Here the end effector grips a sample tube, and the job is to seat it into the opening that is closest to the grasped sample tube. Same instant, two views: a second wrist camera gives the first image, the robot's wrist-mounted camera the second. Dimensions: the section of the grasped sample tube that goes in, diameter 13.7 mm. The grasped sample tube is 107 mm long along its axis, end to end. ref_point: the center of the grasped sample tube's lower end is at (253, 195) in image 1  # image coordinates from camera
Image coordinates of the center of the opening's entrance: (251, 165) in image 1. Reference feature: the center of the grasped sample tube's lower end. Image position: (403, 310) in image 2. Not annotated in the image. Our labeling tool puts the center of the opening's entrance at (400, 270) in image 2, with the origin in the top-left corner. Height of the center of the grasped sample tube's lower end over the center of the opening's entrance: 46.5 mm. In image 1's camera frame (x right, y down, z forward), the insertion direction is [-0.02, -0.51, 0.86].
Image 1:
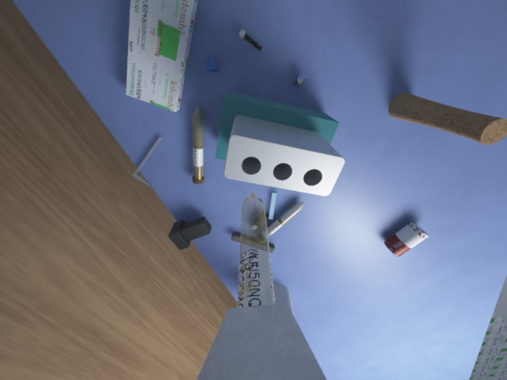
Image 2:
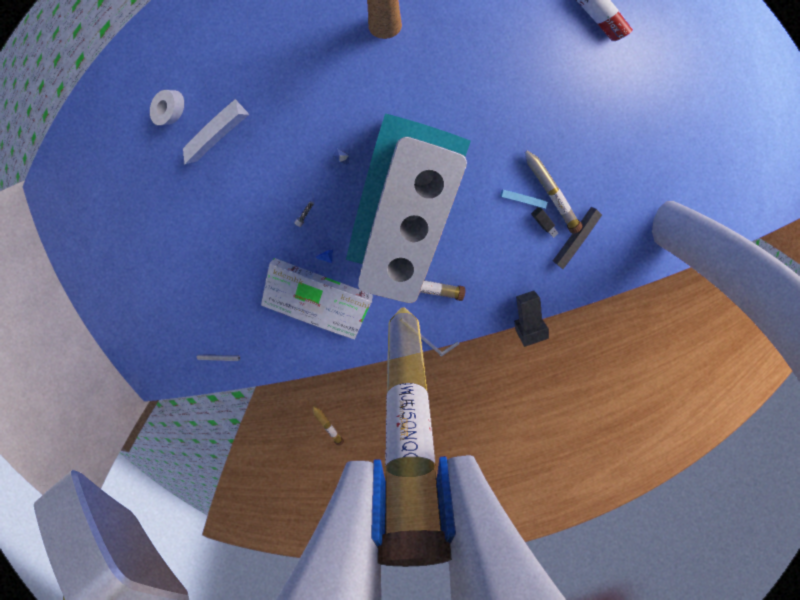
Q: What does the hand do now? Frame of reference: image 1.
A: It's lined up and straight, so push it straight in.
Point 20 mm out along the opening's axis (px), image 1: (251, 176)
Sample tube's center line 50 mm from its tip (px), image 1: (254, 254)
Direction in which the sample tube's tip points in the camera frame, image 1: [-0.02, -0.52, 0.86]
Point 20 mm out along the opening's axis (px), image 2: (401, 285)
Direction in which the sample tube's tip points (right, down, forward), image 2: [-0.02, -0.52, 0.86]
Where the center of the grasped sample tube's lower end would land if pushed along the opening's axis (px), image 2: (401, 268)
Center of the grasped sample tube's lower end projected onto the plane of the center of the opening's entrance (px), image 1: (252, 166)
